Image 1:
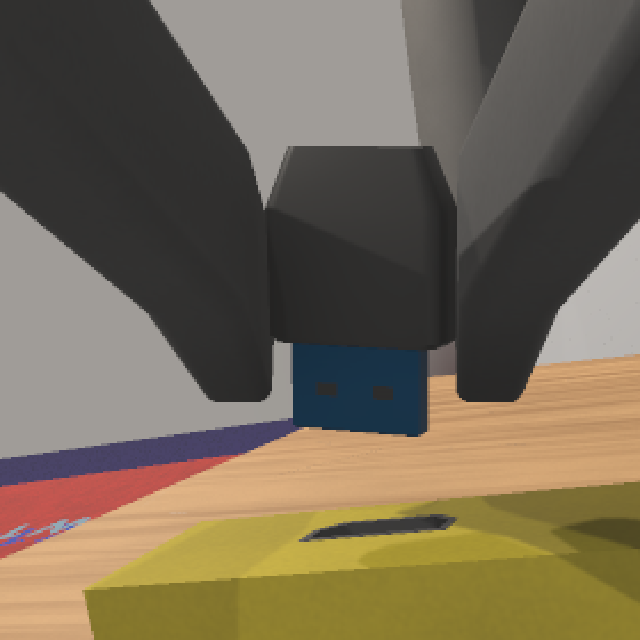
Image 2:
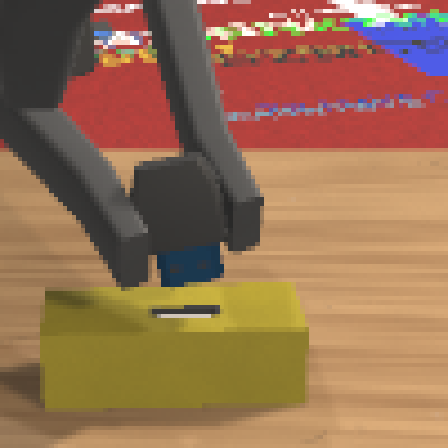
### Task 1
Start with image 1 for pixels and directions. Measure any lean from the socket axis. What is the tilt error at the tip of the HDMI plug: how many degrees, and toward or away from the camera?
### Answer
4° away from the camera
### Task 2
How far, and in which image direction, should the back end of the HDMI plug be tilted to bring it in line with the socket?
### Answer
9° to the left
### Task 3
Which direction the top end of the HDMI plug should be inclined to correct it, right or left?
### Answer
It should be inclined to the left.
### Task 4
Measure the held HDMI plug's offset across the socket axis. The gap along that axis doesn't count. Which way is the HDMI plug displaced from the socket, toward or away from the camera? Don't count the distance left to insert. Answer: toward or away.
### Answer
away
